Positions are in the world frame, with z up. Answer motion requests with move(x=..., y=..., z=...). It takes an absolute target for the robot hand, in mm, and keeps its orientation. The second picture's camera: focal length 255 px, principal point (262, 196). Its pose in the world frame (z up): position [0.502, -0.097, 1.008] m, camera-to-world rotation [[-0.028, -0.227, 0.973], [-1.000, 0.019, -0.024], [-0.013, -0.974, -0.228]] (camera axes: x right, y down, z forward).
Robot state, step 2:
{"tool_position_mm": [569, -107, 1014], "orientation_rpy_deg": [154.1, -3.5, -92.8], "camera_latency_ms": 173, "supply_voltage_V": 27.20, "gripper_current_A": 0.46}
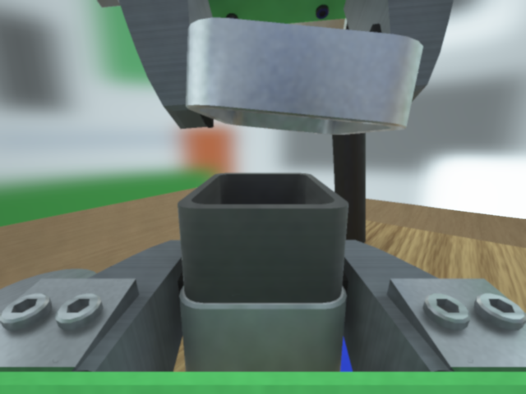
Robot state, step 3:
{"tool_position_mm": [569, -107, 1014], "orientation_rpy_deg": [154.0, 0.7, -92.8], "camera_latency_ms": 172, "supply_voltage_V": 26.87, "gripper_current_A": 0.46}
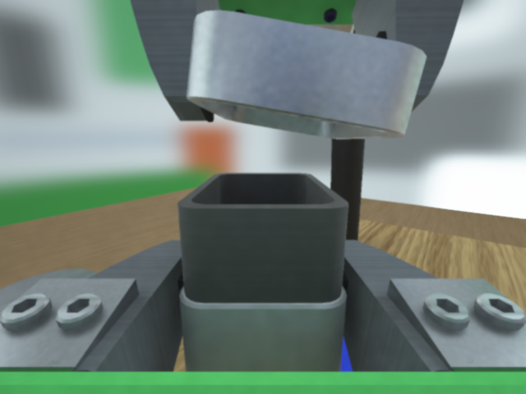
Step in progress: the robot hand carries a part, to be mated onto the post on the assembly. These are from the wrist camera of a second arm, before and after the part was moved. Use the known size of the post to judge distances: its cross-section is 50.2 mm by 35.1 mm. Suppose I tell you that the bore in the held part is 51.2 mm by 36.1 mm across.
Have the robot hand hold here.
move(x=569, y=-107, z=1014)
